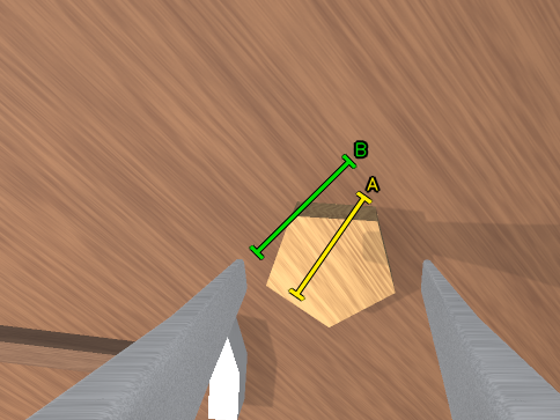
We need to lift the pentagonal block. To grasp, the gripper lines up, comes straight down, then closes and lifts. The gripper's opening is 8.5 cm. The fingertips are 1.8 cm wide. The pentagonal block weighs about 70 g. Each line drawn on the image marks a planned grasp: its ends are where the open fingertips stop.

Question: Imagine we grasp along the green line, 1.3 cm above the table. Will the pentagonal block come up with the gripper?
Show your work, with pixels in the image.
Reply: Open fingertips: (256, 252) and (349, 161)
Way in: clear.
The fingers overlap it by 1.3 cm from their tips.
They only catch its edge, so the first finger pushes it aside.
Answer: No.
